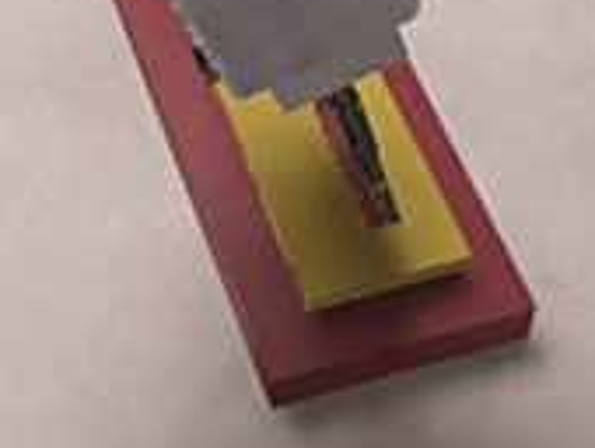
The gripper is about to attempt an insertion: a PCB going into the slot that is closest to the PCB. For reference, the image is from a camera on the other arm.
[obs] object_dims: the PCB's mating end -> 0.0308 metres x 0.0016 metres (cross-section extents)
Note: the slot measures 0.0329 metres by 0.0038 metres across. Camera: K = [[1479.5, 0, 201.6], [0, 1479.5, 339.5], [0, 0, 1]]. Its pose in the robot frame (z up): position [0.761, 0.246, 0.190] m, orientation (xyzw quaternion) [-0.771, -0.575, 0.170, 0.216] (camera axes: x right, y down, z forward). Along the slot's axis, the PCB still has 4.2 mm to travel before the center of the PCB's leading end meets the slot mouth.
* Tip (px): [362, 159]
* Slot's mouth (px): [344, 145]
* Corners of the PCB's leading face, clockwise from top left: [326, 102], [335, 98], [403, 222], [393, 227]
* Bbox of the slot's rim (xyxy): [299, 68, 393, 227]
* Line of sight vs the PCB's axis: 45.3 degrees
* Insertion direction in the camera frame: [0.01, 0.53, 0.85]
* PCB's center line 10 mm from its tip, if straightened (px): [368, 117]
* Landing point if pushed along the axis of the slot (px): [360, 176]

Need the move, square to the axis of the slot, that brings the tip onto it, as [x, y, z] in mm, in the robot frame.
[-6.7, -0.3, 0.0]

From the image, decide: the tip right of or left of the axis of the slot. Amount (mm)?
Right, 3.0 mm

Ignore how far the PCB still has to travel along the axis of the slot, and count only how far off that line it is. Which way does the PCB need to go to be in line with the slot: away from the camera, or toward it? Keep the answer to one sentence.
It needs to go away from the camera.

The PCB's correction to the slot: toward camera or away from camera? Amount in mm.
Away from camera, 6.0 mm.

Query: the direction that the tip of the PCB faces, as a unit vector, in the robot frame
[0.18, 0.28, -0.94]

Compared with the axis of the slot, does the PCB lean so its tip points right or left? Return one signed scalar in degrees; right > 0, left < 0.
19.5

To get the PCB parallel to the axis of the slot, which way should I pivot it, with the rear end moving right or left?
Right

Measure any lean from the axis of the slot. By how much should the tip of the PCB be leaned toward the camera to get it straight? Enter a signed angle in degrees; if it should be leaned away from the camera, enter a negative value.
-2.9°

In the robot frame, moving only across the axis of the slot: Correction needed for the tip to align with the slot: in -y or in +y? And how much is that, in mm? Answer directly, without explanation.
-y, 0.3 mm
